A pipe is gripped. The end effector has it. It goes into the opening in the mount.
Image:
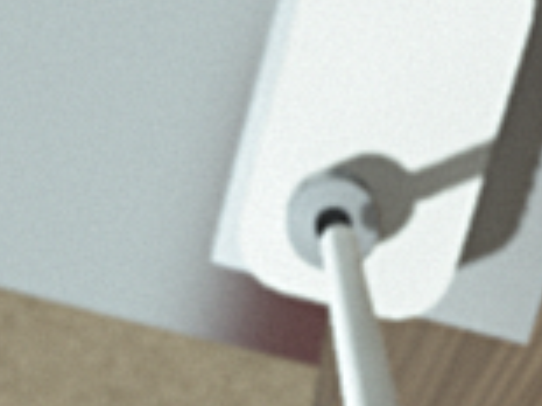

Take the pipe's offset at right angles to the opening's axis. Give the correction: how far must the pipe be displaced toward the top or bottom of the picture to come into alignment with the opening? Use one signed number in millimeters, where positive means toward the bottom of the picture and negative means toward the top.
-1.1 mm
